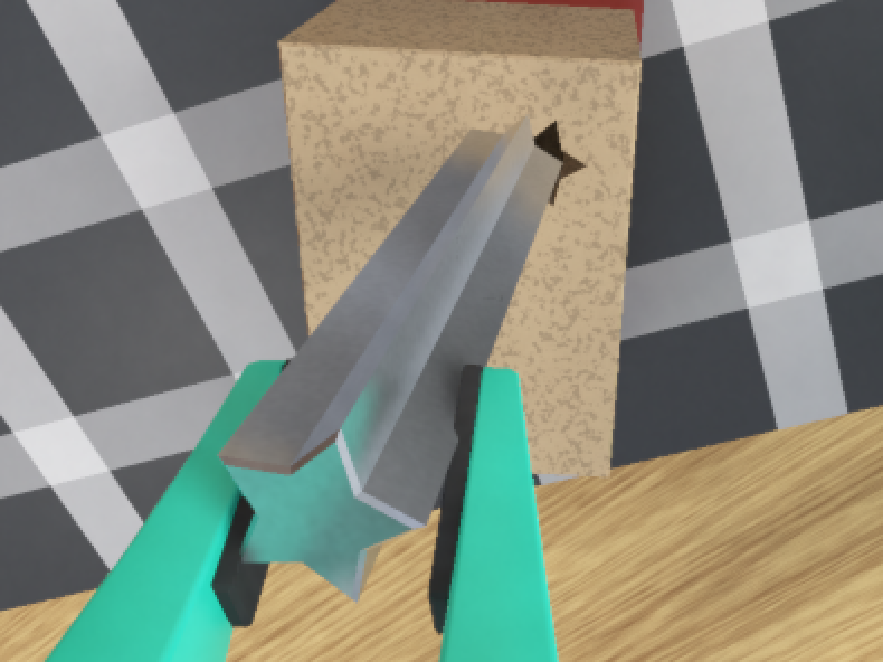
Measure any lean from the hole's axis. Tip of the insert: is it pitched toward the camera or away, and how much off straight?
Away, 2°
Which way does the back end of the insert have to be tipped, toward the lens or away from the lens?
Away from the lens
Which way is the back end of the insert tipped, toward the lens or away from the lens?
Toward the lens
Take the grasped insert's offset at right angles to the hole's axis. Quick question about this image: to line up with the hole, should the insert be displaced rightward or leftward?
It should be displaced rightward.
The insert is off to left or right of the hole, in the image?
Left
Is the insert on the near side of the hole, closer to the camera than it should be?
Yes
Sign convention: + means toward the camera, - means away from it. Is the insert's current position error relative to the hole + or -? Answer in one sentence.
The error is +.
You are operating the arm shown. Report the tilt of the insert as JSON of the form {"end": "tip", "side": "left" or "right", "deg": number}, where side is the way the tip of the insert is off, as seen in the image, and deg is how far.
{"end": "tip", "side": "right", "deg": 4}
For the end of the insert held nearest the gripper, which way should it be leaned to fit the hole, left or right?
right
